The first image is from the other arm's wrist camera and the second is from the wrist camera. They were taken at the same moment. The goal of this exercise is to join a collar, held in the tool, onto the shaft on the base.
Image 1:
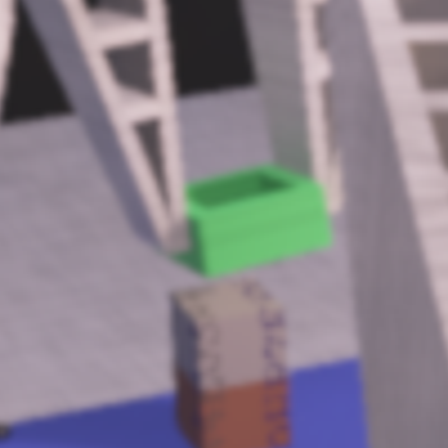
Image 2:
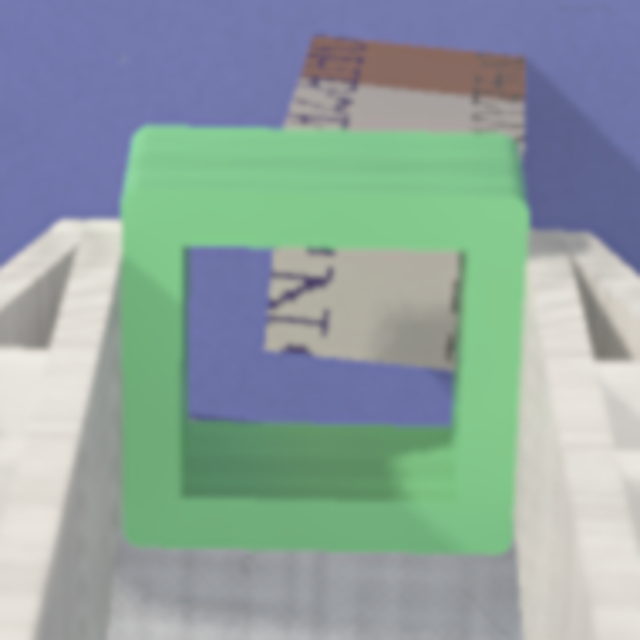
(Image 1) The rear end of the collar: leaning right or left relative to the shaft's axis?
Left
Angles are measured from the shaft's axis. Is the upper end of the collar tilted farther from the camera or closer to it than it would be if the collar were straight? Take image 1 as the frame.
farther
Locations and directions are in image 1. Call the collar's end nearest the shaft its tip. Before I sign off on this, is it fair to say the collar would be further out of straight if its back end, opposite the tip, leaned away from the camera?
Yes
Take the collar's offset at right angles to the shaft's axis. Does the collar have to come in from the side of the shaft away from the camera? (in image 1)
Yes
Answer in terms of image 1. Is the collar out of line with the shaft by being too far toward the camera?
No
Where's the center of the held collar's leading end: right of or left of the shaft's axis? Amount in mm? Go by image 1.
Right, 3.3 mm
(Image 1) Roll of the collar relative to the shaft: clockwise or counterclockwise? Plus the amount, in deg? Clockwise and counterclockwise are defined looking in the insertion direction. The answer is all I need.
Counterclockwise, 4 degrees
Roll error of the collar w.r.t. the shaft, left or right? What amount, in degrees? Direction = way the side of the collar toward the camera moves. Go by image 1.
Right, 4 degrees
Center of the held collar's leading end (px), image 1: (242, 248)
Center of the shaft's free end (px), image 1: (225, 299)
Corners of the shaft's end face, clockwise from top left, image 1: (168, 291), (252, 277), (284, 307), (197, 322)
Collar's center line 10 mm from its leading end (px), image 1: (233, 192)
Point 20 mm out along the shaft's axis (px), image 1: (220, 188)
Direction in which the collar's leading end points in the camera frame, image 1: [0.15, 0.99, 0.07]
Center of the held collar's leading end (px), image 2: (322, 304)
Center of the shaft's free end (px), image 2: (392, 251)
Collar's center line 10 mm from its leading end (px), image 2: (321, 373)
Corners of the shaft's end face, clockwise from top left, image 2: (284, 125), (523, 150), (497, 375), (264, 350)
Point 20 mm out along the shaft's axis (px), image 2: (376, 352)
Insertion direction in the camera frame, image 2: [0.07, -0.29, 0.96]
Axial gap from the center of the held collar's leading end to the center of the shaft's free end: 8.1 mm
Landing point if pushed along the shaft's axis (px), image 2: (331, 265)
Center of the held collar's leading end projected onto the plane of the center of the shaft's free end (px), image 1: (244, 292)
